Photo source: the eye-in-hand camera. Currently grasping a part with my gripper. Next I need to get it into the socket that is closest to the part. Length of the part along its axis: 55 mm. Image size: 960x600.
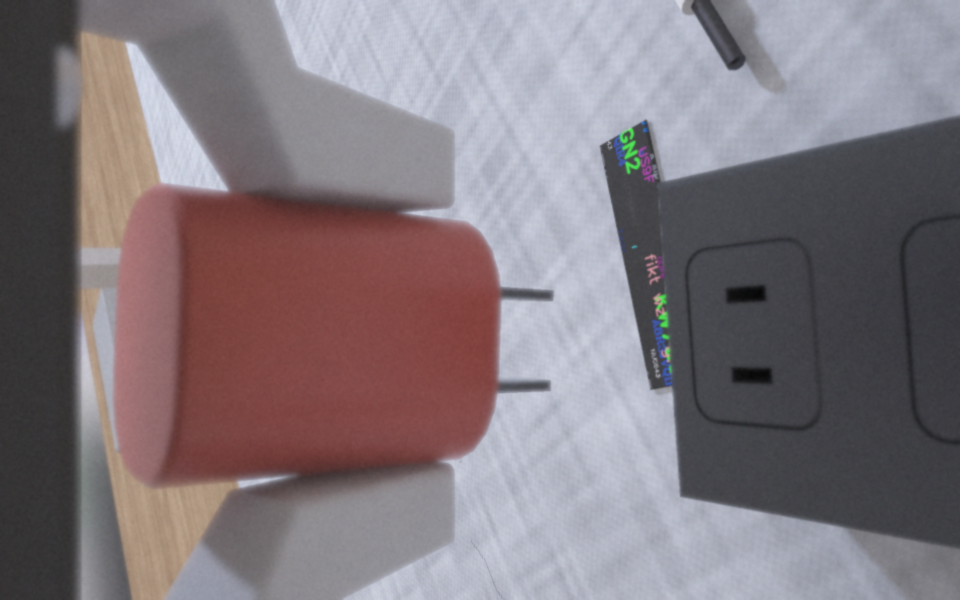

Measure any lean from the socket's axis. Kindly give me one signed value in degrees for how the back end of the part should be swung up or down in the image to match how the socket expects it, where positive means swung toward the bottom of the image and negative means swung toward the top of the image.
+5°
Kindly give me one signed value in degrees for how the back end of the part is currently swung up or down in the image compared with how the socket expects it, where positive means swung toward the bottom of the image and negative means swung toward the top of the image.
-5°
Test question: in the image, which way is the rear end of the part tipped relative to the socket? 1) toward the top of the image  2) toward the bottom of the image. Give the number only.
1
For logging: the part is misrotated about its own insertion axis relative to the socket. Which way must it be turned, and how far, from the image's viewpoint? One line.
counterclockwise 3 degrees
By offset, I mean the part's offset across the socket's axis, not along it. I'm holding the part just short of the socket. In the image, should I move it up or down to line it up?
down
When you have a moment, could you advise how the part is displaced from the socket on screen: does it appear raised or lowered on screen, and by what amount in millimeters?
Raised, 2.6 mm
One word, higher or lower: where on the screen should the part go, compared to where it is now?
lower
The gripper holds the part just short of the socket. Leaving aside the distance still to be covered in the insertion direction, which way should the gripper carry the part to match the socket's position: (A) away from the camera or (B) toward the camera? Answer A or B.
B
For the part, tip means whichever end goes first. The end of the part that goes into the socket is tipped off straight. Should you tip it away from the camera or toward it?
toward
